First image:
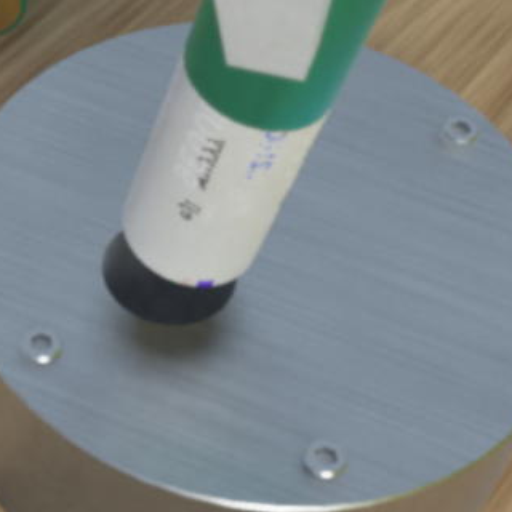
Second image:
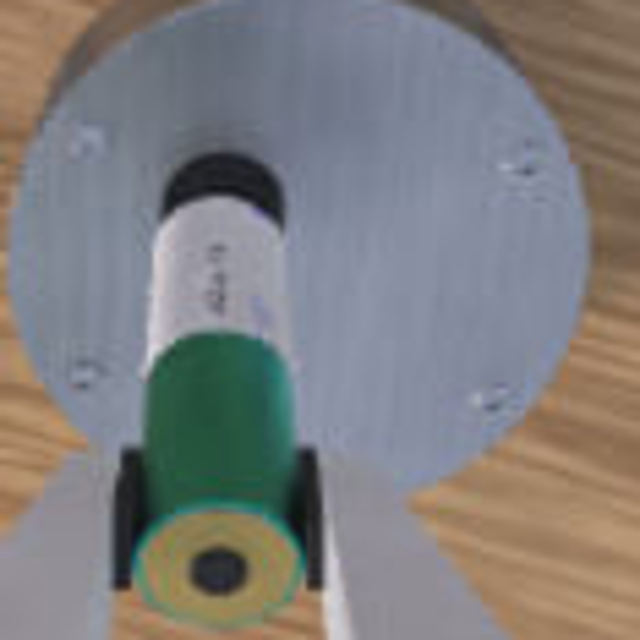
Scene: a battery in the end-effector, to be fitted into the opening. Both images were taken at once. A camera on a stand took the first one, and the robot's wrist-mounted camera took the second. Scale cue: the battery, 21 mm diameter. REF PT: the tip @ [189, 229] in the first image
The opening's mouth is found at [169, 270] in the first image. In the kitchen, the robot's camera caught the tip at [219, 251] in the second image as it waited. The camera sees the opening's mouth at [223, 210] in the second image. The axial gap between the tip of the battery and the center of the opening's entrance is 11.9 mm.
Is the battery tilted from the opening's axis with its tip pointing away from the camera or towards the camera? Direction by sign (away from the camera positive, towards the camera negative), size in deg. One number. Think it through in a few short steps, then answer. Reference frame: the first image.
If it were straight, the battery would be seen about 41° from end-on
It's seen about 40° from end-on
Its rear end leans 41 - 40 = 1° towards the camera, so its tip points away from the camera
Final answer: 1

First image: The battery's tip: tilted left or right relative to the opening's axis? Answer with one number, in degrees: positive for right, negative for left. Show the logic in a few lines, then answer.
Tip at [189, 229]
30 mm back along its center line: [248, 98]
If it were straight, that would be at [217, 86]
The difference has a component of 32.1 px right
At about 7.46 px/mm, that's 32.1 / 7.46 = 4.3 mm
Its rear end leans asin(4.3 / 30) = 8° that way, so its tip points left
Final answer: -8

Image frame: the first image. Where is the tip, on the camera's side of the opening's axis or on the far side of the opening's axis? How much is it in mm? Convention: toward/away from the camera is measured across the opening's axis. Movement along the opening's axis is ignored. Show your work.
The first image: tip at [189, 229], opening at [169, 270]
The second image: tip at [219, 251], opening at [223, 210]
Let g be the gap along the axis, d the offset away from the first image's camera, and s the offset to the right in the first image
s ≈ 1.9 mm
In the first image it looks 6.6 mm out along the axis: 0.63 g + 0.78 d = 6.6
In the second image it looks -0.8 mm across the axis (right is positive): 0.99 d + 0.17 s = -0.8
Solving: g = 11.9 mm, d = -1.1 mm
Final answer: Camera's side, 1.1 mm

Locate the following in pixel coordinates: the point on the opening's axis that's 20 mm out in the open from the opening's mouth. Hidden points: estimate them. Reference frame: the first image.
[185, 186]

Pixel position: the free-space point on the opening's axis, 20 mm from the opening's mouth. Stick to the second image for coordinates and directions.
[224, 261]

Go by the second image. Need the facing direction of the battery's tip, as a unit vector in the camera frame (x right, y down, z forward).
[0.00, -0.50, 0.87]

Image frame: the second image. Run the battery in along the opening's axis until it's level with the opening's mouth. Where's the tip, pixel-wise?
[219, 221]

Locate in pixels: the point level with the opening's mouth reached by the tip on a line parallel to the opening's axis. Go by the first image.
[180, 278]
